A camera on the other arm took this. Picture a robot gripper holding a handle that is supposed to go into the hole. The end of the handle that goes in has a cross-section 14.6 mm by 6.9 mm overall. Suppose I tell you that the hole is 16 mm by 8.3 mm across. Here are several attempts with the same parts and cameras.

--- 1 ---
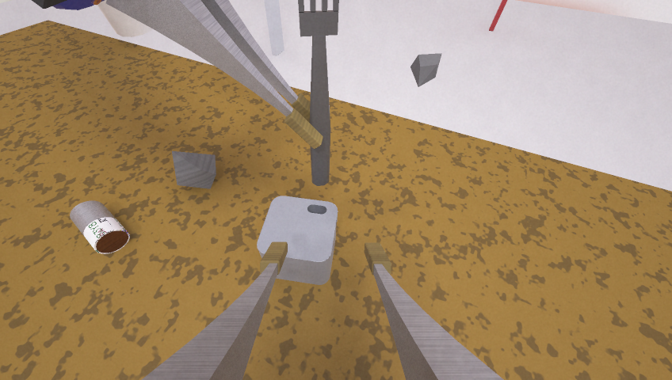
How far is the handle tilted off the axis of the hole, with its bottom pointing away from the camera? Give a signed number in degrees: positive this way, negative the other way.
1

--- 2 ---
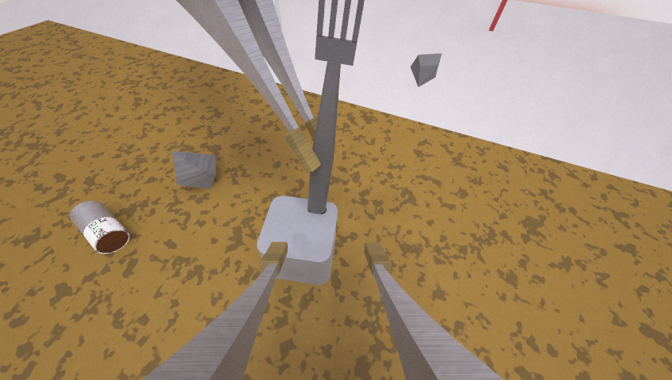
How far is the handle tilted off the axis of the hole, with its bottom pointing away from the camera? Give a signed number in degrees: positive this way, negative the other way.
-4

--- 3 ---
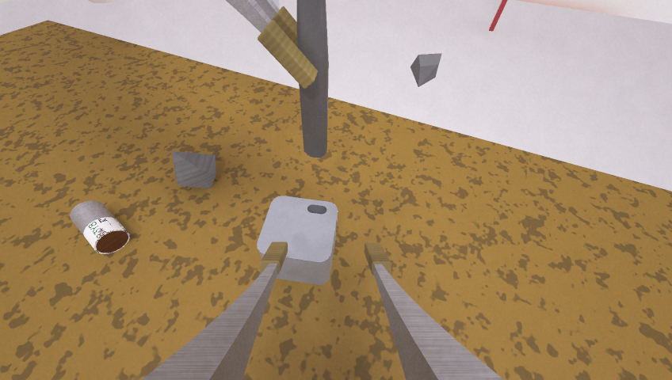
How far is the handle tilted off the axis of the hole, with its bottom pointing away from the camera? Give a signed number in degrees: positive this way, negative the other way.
0

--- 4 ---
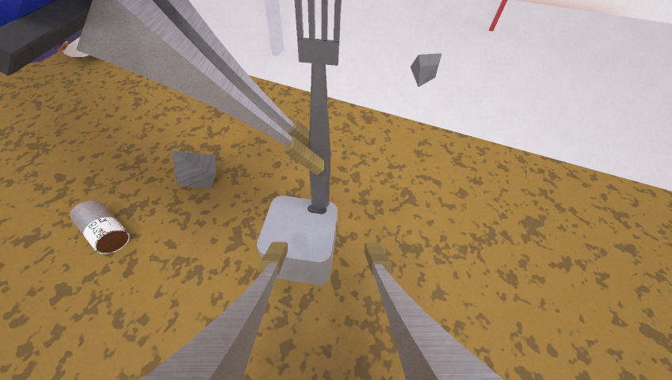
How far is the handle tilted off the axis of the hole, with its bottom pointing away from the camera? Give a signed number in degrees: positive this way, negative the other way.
0

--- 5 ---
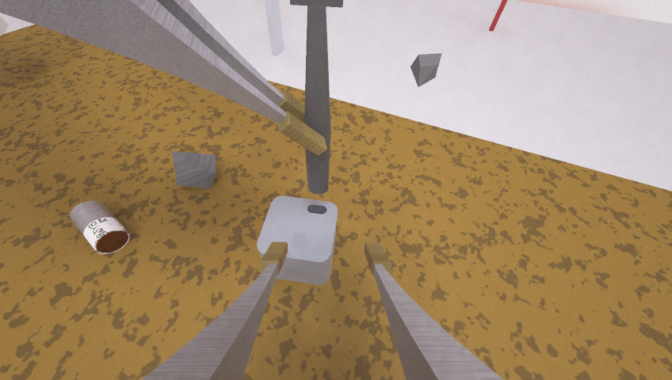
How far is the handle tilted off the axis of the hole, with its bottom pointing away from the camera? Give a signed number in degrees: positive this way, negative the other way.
4
